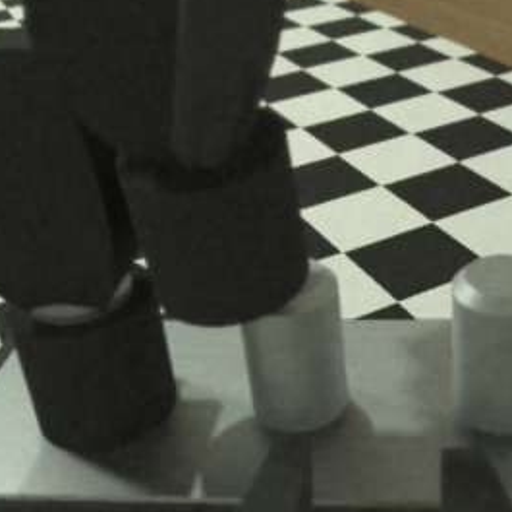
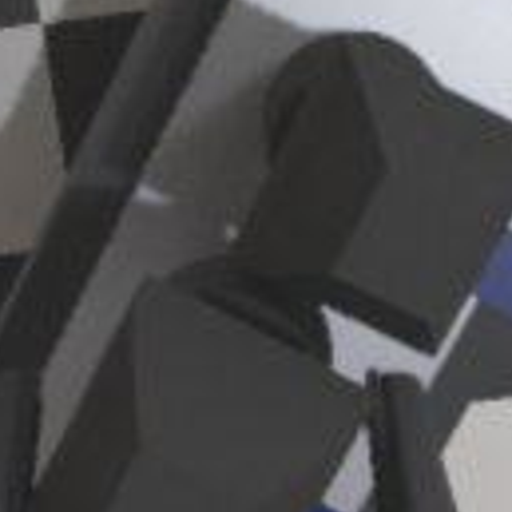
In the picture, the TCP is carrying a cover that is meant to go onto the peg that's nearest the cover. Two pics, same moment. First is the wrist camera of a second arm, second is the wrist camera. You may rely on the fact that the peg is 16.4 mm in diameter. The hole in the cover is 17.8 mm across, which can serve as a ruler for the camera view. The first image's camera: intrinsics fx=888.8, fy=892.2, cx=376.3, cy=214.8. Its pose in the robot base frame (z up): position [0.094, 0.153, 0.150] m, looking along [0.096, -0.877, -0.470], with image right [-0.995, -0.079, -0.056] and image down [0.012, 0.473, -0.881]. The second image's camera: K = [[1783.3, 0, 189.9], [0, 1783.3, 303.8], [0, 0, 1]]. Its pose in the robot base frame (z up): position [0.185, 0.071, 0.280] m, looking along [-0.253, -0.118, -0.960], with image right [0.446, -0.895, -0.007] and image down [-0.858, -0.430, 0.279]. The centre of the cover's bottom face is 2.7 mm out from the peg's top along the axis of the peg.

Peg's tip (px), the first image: (285, 275)
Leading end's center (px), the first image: (233, 276)
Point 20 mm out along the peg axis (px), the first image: (271, 160)
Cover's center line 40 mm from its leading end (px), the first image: (175, 31)
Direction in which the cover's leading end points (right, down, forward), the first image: [0.09, 0.82, 0.57]
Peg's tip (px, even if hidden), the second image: (237, 410)
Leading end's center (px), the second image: (232, 351)
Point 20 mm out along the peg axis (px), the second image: (240, 471)
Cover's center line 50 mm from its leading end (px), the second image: (188, 476)
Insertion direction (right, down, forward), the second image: [0.01, -0.28, 0.96]
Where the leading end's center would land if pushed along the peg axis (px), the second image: (232, 345)
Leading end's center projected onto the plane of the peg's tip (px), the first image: (235, 291)
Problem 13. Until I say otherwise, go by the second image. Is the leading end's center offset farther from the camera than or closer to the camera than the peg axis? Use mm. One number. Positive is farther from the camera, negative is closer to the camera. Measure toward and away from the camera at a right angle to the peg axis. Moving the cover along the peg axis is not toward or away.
-8.4
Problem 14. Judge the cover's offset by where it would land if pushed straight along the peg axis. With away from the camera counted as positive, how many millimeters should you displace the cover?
8.4 mm
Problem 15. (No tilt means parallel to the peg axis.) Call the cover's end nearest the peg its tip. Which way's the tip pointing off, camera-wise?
Away from the camera.
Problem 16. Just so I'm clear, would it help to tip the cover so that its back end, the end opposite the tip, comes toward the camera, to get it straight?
No
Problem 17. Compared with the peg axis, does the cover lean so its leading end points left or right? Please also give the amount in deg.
Right, 5 degrees
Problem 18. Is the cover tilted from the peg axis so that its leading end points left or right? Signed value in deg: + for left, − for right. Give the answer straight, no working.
-5
